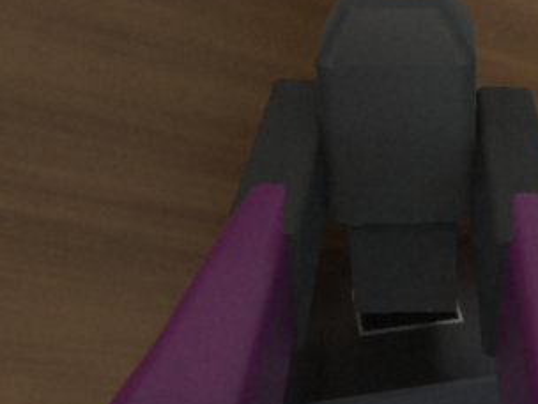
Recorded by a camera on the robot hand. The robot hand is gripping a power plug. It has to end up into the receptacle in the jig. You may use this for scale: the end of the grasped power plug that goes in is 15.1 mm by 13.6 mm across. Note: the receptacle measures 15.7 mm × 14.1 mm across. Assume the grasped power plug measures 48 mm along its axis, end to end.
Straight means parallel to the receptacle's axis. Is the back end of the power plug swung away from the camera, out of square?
Yes

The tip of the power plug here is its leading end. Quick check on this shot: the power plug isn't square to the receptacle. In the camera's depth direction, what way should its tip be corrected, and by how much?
Away from the camera, 5°

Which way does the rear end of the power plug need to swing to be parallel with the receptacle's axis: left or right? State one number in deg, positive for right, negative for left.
5

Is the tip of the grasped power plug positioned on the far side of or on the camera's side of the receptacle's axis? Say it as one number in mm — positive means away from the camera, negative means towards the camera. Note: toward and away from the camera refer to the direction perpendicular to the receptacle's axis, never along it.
-4

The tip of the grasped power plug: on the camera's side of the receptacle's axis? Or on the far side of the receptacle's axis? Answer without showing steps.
camera's side

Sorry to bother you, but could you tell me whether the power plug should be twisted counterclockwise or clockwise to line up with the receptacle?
Counterclockwise

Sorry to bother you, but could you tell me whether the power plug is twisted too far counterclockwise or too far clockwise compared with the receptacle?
Clockwise

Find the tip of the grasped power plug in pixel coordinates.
x=406, y=282

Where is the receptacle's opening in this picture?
x=403, y=292

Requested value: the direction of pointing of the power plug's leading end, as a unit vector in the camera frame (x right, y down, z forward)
[0.03, 0.87, 0.49]

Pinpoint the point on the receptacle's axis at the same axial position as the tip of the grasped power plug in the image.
x=405, y=262

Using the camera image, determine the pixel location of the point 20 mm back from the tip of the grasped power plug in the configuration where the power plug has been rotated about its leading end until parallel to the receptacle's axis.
x=413, y=184

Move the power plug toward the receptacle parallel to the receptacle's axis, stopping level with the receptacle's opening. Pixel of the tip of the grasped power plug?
x=404, y=312
